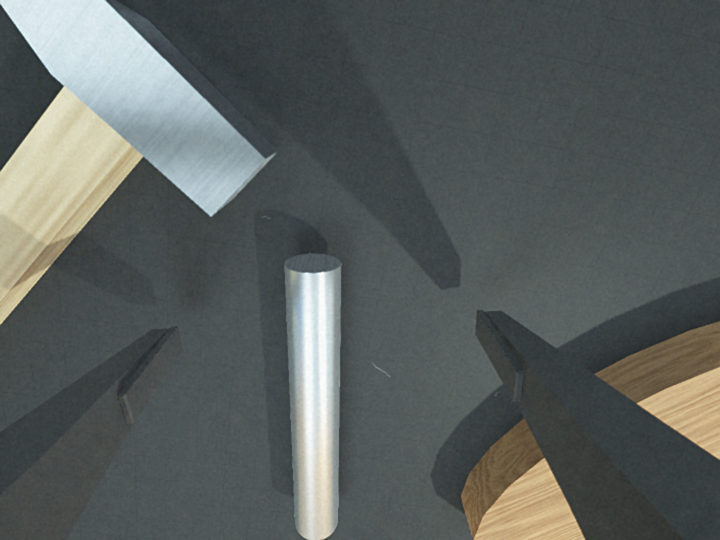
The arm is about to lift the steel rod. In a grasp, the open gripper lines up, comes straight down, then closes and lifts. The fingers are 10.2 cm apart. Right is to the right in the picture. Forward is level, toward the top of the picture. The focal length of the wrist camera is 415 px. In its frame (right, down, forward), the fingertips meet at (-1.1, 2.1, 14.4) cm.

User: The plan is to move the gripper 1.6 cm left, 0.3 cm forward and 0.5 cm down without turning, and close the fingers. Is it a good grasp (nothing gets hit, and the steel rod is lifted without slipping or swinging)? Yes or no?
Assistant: Yes
